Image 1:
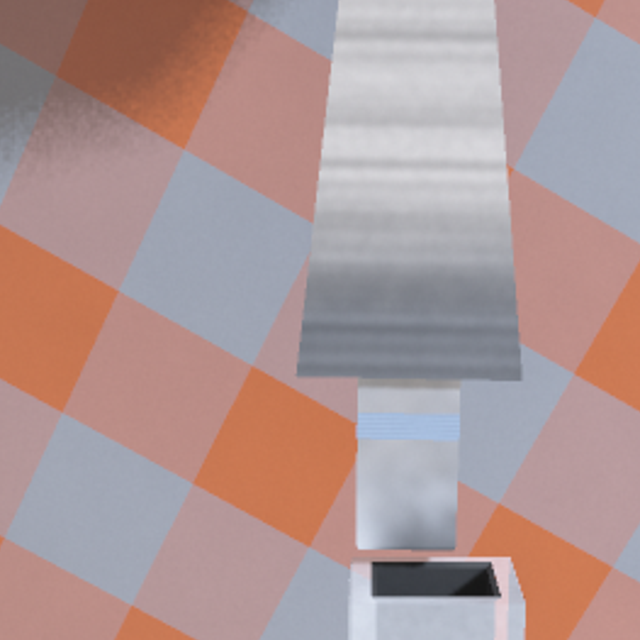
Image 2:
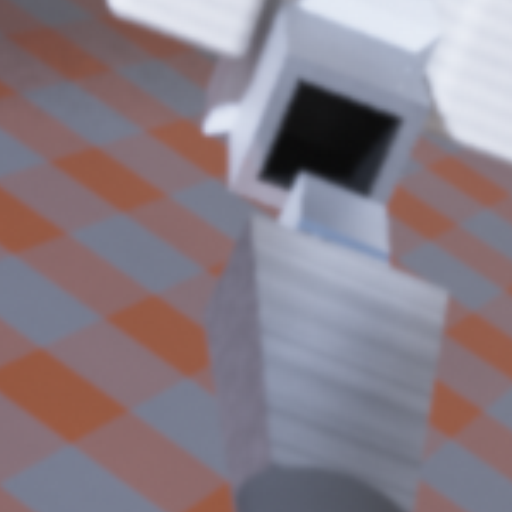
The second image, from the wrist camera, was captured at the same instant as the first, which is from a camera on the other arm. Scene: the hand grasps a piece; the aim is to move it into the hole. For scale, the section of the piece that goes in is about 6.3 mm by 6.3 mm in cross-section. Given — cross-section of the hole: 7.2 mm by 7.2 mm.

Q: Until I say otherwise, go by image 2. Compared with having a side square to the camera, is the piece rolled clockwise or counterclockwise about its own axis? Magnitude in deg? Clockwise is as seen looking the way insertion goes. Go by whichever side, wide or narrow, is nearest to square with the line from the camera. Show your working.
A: Across its tip, its midline runs from (283,208) to (366,242)
Square to the camera, that would run from (279,225) to (370,225)
So it's rolled about 24° clockwise
=> Clockwise, 24°

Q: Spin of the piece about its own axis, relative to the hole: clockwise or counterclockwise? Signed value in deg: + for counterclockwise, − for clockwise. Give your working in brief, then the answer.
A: Across its tip, its midline runs from (283,208) to (366,242)
Matched to the hole, that would run from (282,210) to (366,241)
So it's rolled about 2° clockwise
=> -2

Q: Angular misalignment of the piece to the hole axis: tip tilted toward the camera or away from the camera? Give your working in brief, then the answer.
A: If it were straight, the piece would be seen about 23° from end-on
It's seen about 27° from end-on
Its rear end leans 27 - 23 = 4° away from the camera, so its tip points toward the camera
=> Toward

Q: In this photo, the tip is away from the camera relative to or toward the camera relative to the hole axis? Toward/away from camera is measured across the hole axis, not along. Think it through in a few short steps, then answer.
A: Image 2: tip at (324,225), hole at (329,149)
Image 1: tip at (406,541), hole at (433,578)
Let g be the gap along the axis, d the offset away from image 2's camera, and s the offset to the right in image 2
s ≈ -0.9 mm
In image 2 it looks 5.1 mm out along the axis: 0.36 g + 0.93 d + 0.01 s = 5.1
In image 1 it looks 2.4 mm out along the axis: 0.96 g + 0.24 d - 0.15 s = 2.4
Solving: g = 1.1 mm, d = 5.1 mm
=> Away

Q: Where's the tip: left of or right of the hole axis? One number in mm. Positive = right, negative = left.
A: -0.9

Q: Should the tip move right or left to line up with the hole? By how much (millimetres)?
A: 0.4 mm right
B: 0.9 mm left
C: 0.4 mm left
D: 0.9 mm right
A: D

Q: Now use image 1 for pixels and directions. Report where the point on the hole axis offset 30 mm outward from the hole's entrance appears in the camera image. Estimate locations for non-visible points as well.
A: (440,54)

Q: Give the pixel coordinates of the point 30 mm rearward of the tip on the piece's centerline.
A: (416,46)

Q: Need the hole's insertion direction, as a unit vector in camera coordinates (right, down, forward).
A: [0.00, 0.94, 0.34]

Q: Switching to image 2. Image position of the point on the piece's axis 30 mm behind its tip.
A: (324,471)

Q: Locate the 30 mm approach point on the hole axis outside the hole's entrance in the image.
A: (354,349)

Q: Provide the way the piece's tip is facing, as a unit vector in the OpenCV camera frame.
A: [0.02, -0.58, 0.81]

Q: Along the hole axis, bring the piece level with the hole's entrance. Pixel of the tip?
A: (324,219)

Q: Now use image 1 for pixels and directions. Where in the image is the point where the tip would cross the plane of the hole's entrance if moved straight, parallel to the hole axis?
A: (406,557)
